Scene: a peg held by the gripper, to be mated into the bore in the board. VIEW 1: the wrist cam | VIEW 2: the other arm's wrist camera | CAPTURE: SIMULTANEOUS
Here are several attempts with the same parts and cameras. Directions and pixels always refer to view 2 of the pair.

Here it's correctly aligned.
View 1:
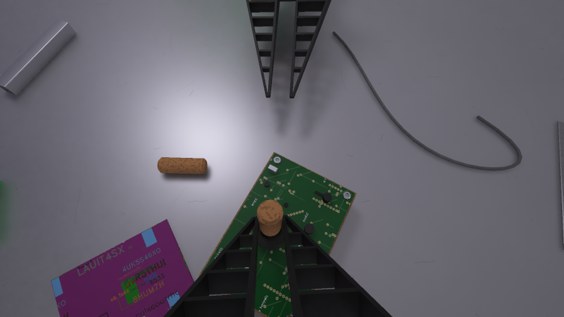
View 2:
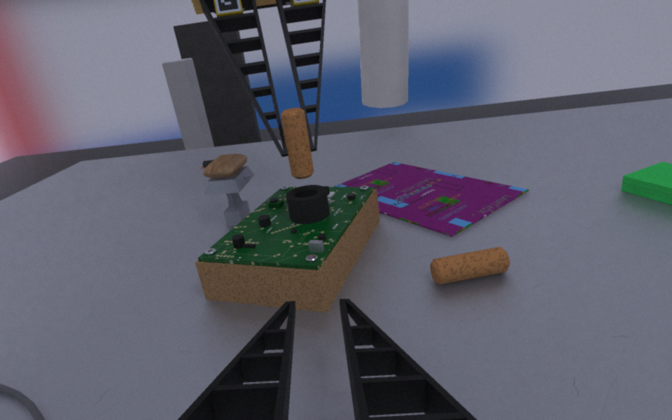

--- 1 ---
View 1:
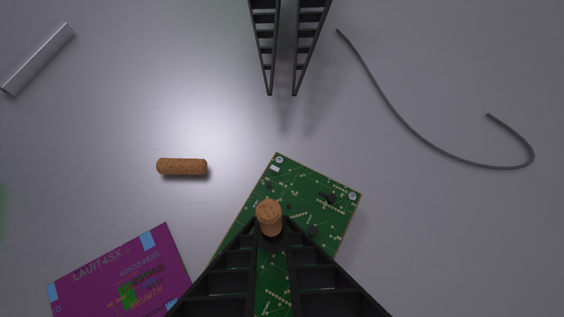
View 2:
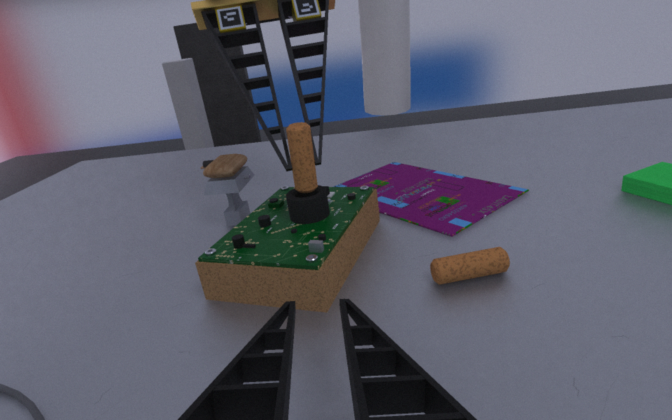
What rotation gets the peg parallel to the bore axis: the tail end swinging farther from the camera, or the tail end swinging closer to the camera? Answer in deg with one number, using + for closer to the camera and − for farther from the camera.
-1
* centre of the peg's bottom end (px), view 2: (306, 189)
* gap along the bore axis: 0.24 cm
